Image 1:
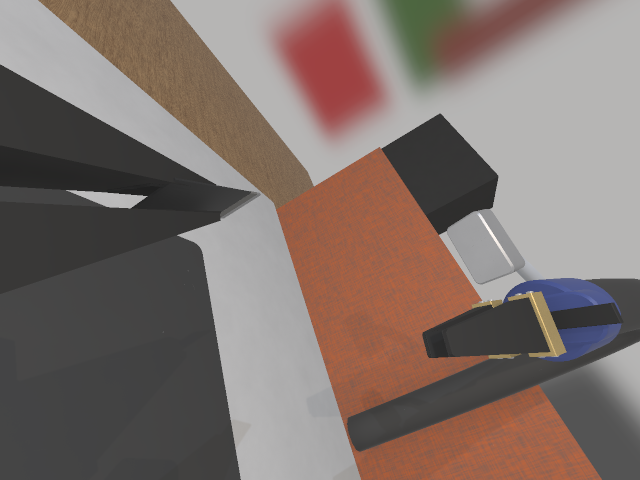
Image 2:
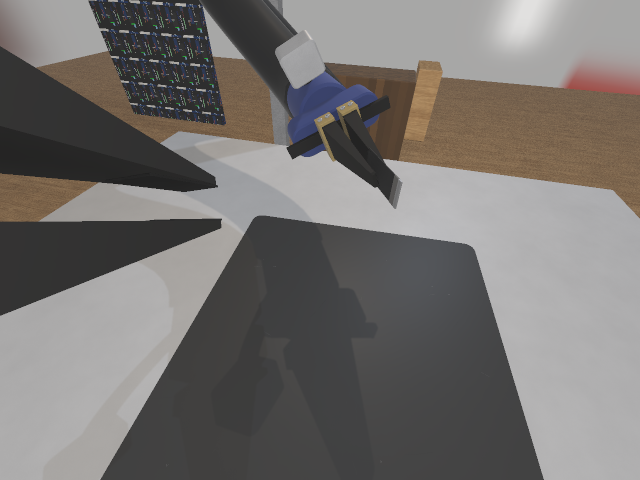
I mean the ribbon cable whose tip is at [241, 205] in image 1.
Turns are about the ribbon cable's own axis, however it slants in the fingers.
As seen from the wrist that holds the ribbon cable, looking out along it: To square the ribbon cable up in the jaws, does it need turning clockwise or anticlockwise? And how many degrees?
23.3 degrees clockwise
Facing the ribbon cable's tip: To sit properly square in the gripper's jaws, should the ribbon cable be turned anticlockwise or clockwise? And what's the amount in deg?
23.3 degrees anticlockwise
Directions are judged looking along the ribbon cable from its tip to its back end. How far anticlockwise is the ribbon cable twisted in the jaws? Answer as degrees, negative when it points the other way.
-23.3
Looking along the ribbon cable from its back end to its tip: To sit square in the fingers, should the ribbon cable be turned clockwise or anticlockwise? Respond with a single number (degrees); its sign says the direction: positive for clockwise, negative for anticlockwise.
+23.3
